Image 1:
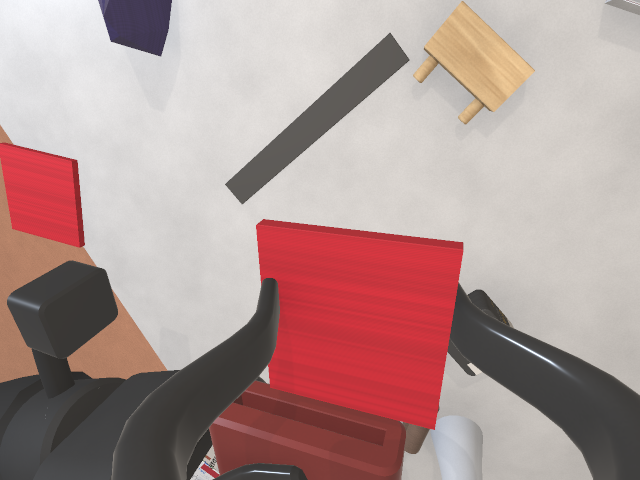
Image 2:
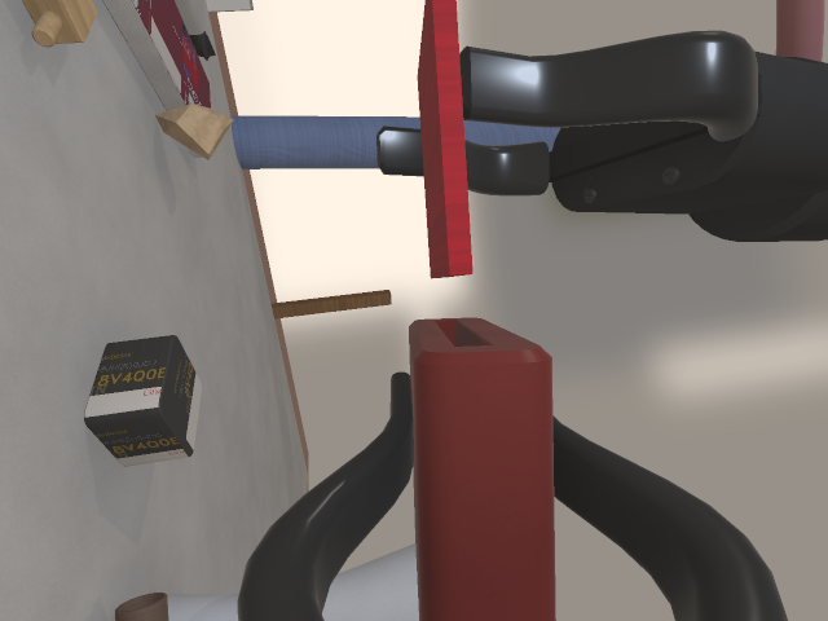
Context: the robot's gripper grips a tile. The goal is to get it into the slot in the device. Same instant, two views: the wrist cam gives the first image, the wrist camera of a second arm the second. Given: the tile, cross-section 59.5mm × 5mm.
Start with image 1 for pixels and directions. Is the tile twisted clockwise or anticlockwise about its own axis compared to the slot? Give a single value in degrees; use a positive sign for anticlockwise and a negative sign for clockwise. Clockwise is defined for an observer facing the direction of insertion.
0.8
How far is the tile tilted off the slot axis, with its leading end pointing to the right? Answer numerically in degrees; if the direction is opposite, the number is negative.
-0.8
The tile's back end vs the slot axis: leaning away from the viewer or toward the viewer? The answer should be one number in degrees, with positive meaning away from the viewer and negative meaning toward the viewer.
2.0
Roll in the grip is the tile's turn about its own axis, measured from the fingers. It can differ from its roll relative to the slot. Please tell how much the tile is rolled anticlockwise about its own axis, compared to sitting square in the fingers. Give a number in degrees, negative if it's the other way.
-19.9
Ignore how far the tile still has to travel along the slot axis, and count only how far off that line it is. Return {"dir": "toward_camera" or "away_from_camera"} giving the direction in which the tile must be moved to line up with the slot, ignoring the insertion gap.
{"dir": "away_from_camera"}
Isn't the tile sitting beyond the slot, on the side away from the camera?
No
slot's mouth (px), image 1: (305, 415)
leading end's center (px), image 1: (348, 402)
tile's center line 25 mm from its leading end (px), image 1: (350, 346)
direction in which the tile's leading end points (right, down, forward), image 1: [0.01, 0.91, 0.41]
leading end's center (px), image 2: (447, 276)
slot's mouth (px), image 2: (455, 329)
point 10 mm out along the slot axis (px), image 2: (454, 288)
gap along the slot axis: 12.9 mm
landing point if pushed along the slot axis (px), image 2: (448, 323)
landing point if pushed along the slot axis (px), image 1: (348, 426)
